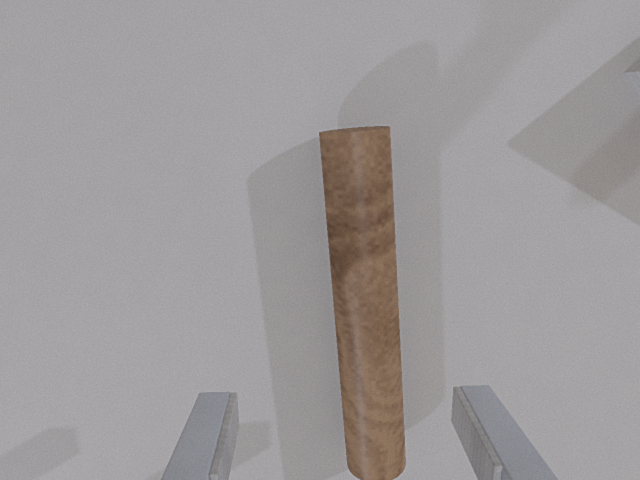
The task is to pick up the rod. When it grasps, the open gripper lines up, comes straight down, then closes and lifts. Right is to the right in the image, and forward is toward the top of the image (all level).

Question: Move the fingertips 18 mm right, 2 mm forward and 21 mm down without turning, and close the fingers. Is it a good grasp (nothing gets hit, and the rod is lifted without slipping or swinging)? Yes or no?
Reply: No
